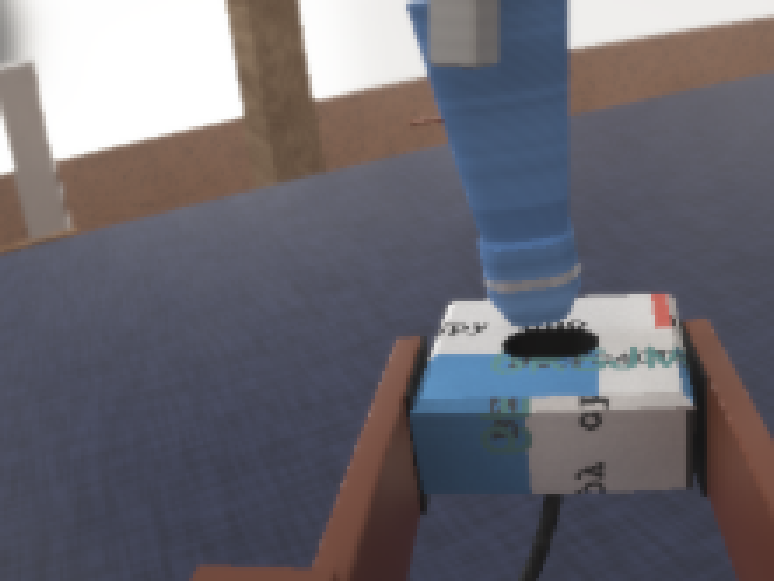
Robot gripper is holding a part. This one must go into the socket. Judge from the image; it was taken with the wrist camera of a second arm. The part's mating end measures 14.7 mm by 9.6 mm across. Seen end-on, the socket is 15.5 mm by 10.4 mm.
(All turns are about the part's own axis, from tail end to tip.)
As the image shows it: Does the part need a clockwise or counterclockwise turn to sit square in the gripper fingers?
clockwise
